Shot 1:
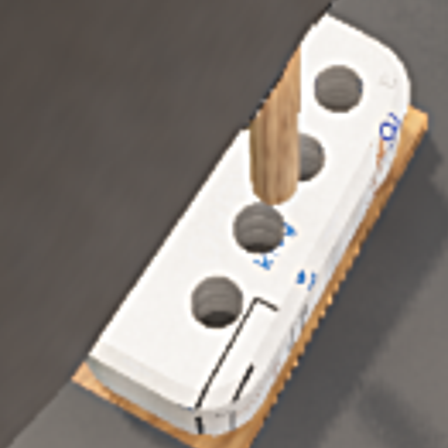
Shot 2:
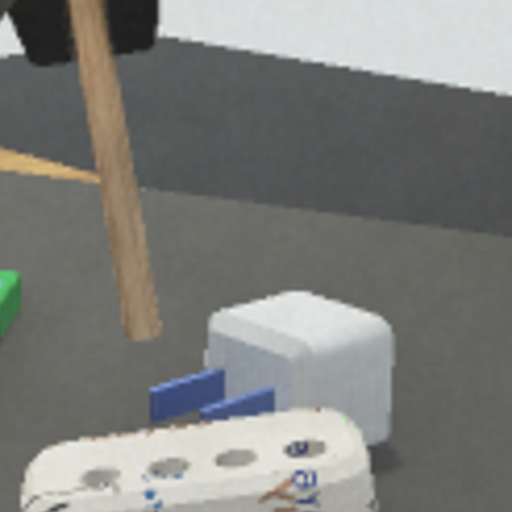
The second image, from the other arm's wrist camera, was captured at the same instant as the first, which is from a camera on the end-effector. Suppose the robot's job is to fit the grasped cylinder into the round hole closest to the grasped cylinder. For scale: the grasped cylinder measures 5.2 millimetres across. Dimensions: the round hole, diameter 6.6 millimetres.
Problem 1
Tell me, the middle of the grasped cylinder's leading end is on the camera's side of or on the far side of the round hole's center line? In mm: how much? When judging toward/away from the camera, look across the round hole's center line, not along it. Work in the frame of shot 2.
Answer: Camera's side, 1.8 mm
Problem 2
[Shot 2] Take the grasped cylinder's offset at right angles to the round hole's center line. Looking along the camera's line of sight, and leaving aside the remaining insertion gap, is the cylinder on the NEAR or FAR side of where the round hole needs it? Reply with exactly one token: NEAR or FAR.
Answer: NEAR
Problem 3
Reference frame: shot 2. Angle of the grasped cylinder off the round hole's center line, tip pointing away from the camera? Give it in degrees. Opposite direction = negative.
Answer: -1
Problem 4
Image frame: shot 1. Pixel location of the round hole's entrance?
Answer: (259, 228)
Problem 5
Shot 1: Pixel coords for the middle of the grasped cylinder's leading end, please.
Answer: (274, 182)
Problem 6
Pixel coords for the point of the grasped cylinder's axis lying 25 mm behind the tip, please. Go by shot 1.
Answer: (273, 101)
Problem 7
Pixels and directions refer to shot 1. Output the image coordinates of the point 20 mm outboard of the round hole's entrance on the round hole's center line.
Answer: (259, 178)
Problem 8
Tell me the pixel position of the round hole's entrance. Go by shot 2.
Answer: (167, 467)
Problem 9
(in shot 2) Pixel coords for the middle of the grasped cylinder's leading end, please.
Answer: (143, 334)
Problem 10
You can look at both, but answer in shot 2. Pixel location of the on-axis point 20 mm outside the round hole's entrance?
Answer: (145, 340)
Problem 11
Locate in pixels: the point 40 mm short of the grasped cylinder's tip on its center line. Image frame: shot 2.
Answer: (97, 67)
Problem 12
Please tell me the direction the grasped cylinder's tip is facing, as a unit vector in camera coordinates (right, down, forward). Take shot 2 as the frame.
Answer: [0.18, 0.98, 0.11]
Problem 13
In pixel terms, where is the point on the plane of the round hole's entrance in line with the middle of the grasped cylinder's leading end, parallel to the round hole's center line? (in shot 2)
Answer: (167, 472)
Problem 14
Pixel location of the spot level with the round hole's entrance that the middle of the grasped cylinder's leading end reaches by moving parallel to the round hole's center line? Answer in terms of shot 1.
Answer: (272, 235)
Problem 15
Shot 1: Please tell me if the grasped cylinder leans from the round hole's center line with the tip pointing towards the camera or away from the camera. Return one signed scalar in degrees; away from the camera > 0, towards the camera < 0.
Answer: 0
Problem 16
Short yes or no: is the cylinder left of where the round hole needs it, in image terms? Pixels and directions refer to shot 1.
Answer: No
